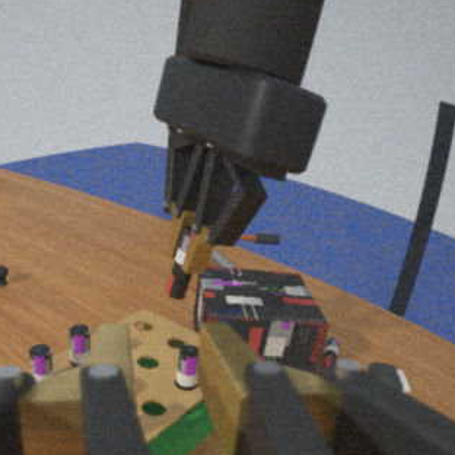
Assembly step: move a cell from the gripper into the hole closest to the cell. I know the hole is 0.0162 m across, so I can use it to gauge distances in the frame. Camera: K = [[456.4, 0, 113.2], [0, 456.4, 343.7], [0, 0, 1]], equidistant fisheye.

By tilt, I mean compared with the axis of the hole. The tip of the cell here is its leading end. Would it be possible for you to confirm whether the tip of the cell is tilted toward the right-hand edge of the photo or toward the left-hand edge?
It is tilted toward the left-hand edge.
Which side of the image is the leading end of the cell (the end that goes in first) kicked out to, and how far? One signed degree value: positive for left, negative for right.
11°
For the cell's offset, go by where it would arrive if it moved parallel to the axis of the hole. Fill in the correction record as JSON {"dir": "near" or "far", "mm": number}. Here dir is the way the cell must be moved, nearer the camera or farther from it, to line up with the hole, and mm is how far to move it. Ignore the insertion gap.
{"dir": "far", "mm": 3.3}
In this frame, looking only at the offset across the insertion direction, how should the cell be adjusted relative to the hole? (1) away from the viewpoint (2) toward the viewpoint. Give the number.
1
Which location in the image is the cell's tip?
x=175, y=294
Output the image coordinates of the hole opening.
x=177, y=342
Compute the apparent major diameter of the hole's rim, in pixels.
21 px
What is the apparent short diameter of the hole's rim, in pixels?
12 px
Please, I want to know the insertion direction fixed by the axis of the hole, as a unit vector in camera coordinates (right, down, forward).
[-0.01, 0.82, 0.57]
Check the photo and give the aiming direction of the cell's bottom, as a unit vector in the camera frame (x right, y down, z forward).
[-0.20, 0.80, 0.57]
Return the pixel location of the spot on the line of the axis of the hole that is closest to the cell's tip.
x=182, y=293
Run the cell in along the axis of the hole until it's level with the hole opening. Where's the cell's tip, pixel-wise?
x=170, y=344
